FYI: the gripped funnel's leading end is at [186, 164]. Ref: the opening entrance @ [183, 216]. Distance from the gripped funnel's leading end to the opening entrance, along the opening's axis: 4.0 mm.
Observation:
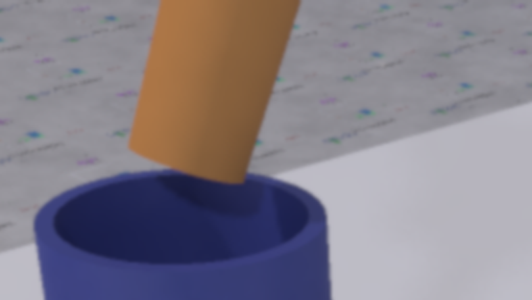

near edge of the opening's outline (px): [188, 264]
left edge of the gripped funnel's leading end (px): [127, 146]
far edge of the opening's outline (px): [179, 174]
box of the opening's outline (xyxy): [53, 174, 309, 264]
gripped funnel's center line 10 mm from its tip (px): [217, 49]
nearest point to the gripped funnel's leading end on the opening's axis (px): [179, 171]
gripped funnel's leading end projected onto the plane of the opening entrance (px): [190, 208]
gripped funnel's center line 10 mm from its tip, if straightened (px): [174, 46]
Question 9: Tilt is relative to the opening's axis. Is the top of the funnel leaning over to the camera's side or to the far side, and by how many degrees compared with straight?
To the far side, 11 degrees.
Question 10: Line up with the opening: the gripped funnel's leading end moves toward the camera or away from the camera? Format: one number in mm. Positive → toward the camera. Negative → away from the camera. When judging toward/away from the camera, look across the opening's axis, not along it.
+1.7
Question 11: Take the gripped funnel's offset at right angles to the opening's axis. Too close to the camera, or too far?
Too far.
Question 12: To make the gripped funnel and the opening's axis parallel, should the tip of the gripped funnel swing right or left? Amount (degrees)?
20° right
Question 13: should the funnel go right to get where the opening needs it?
no
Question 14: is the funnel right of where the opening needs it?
yes
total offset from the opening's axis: 1.8 mm
